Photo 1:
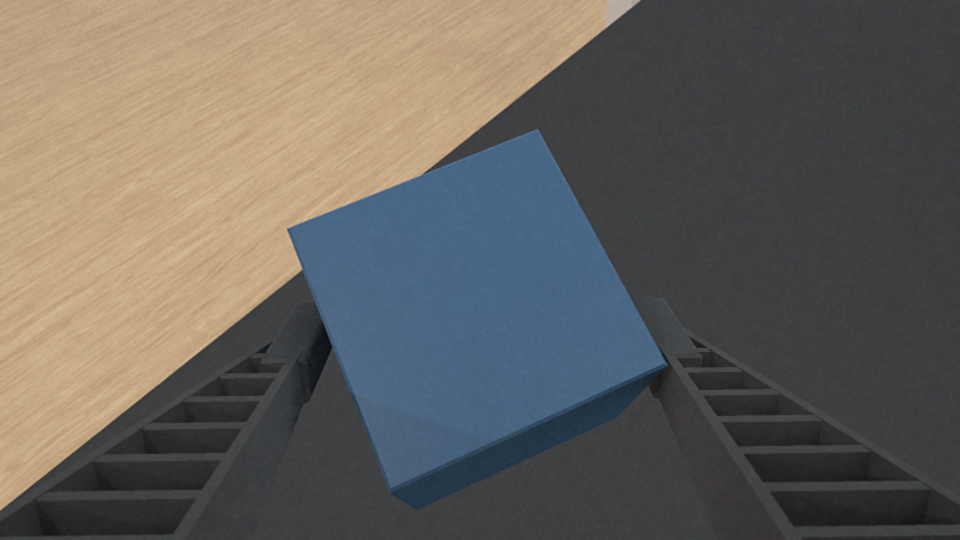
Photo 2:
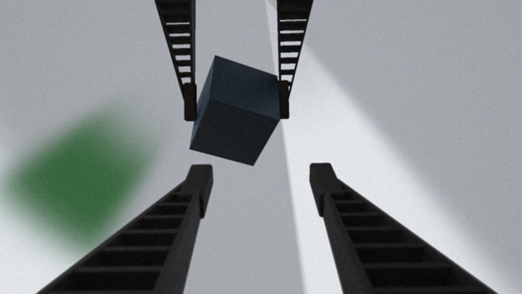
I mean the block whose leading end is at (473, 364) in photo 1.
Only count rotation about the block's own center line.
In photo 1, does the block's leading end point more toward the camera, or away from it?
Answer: Away

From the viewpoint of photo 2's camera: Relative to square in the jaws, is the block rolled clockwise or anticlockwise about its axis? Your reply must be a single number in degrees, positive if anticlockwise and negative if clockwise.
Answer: -23
